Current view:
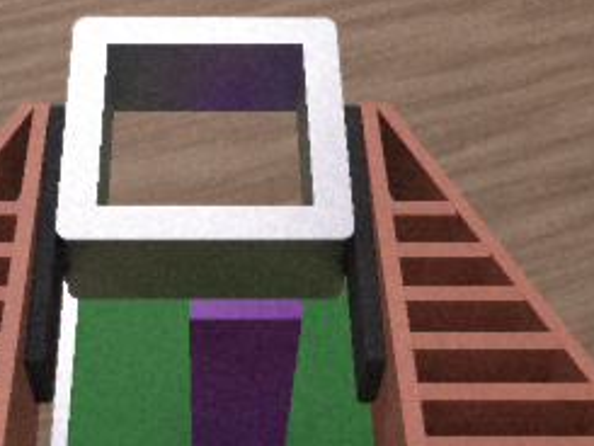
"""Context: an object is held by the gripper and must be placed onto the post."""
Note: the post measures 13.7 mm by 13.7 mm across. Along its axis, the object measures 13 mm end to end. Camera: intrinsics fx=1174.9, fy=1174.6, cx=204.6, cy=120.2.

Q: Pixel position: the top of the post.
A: (244, 269)
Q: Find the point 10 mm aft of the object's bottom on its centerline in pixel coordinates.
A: (205, 138)
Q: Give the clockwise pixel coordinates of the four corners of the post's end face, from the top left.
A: (189, 222), (296, 222), (302, 318), (188, 318)
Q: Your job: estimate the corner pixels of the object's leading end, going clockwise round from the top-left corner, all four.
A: (84, 87), (326, 87), (343, 301), (66, 301)
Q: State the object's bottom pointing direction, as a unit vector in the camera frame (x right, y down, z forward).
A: [0.00, 0.61, 0.79]
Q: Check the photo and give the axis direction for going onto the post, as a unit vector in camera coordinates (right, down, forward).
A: [0.00, 0.61, 0.79]
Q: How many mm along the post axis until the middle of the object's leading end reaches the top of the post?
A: 7.0 mm
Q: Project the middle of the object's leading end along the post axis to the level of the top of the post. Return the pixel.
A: (205, 218)
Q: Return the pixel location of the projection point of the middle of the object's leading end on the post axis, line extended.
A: (245, 239)
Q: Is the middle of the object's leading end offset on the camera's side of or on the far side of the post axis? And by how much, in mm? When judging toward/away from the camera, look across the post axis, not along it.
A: 7.4 mm to the far side
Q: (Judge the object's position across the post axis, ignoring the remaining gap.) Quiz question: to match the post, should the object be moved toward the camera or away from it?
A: Toward it
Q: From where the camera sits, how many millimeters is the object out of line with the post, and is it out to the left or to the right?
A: 5.1 mm, to the left
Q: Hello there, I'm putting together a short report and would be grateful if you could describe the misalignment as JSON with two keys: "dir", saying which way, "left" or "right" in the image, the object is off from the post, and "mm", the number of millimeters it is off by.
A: {"dir": "left", "mm": 5.1}
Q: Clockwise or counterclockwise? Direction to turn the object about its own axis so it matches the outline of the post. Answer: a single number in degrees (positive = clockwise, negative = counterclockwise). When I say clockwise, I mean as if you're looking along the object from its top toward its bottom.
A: 0
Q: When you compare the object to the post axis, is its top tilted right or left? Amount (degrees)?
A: 0 degrees
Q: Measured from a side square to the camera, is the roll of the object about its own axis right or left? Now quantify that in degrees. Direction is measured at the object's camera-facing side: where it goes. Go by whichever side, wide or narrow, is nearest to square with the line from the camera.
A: 0 degrees
